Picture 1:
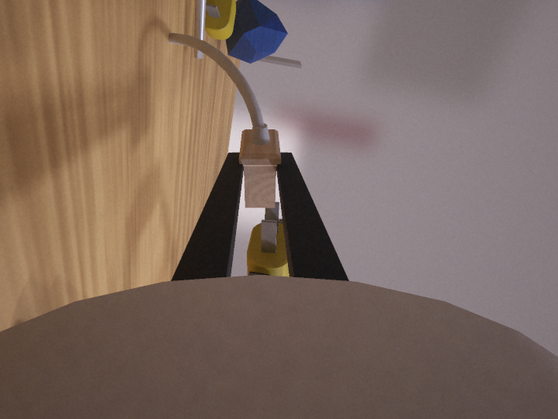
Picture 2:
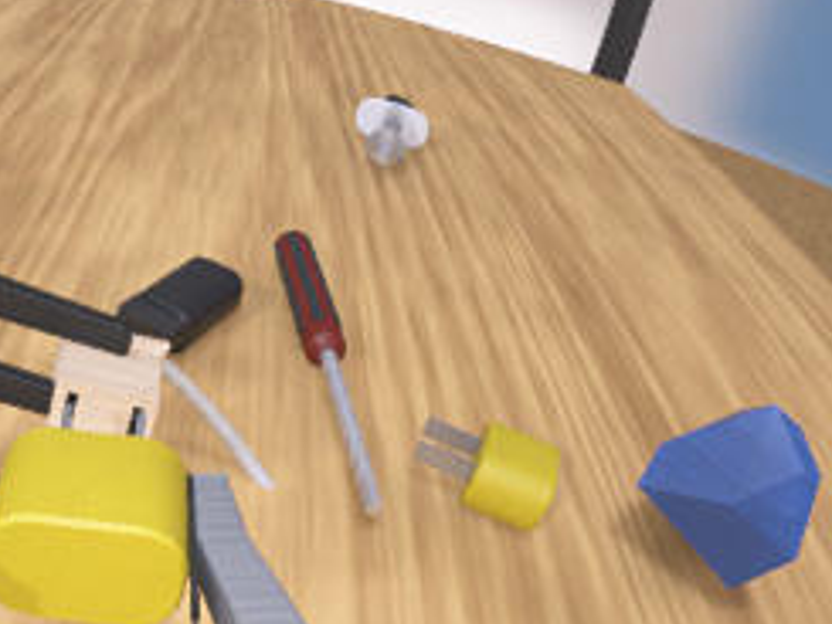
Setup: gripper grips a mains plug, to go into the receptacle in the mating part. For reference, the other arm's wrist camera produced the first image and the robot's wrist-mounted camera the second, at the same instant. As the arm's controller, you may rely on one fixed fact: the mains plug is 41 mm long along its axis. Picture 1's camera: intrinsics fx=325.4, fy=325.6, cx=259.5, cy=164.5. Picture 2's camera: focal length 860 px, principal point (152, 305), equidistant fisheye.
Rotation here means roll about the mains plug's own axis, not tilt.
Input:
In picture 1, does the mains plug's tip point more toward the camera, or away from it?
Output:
Toward
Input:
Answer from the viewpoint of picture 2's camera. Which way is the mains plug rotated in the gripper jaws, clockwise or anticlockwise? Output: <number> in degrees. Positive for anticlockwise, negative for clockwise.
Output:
-6.5
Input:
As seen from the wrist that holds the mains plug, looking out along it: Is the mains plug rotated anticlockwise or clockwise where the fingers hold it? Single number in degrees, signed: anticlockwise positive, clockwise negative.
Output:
-6.5
